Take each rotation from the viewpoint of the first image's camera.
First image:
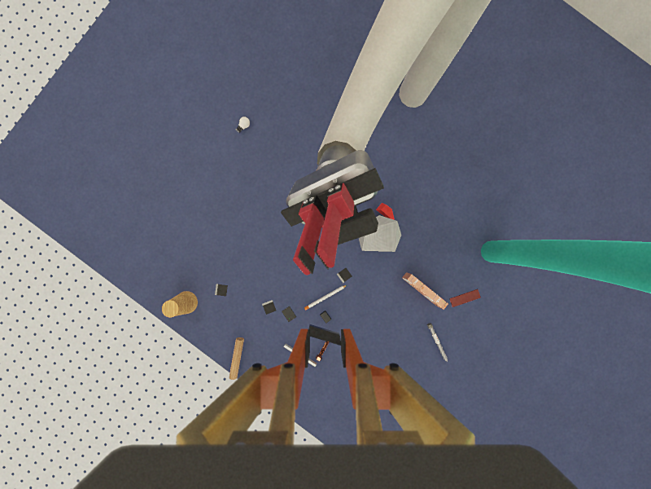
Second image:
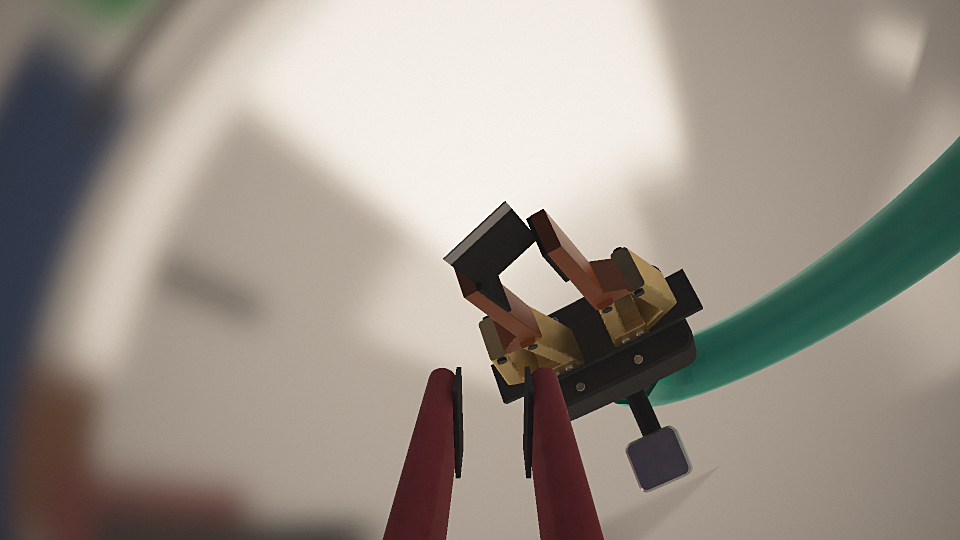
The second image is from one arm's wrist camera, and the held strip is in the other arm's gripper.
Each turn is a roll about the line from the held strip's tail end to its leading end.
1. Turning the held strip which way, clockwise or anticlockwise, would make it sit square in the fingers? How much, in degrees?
17° anticlockwise
